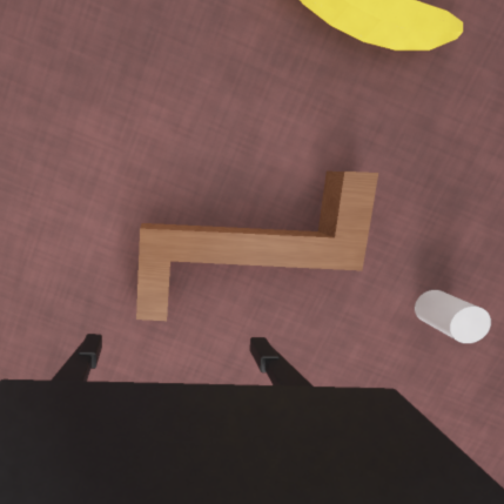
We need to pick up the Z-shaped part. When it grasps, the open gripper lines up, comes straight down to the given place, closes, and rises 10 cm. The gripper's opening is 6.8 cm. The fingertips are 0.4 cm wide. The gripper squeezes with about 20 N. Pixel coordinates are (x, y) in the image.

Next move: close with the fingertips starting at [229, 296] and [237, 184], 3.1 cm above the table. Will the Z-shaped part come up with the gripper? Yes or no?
No
